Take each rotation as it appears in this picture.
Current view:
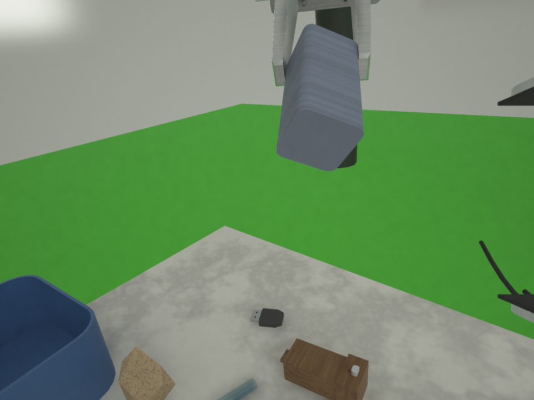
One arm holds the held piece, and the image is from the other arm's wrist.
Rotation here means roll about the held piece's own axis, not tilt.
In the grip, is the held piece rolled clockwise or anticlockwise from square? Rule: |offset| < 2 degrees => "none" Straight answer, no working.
clockwise
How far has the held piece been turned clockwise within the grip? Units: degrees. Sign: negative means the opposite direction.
29
